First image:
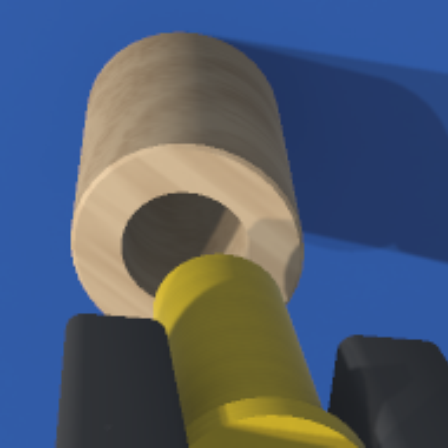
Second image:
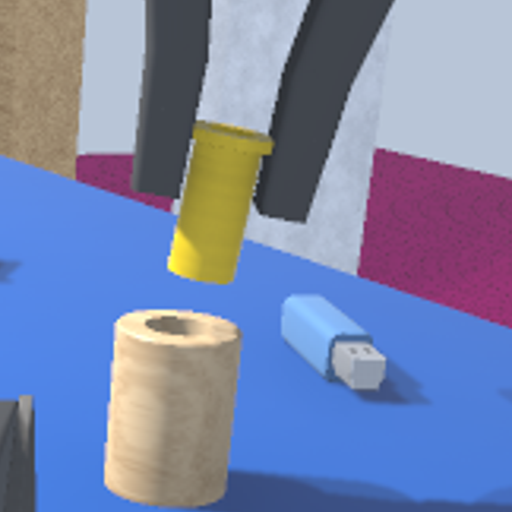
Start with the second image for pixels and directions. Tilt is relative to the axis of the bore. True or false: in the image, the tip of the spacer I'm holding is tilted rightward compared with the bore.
False
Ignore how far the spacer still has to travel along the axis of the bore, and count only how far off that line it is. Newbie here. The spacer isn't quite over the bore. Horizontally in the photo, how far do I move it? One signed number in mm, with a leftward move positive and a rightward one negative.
+3 mm
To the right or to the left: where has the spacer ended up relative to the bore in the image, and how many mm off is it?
To the right, 3 mm
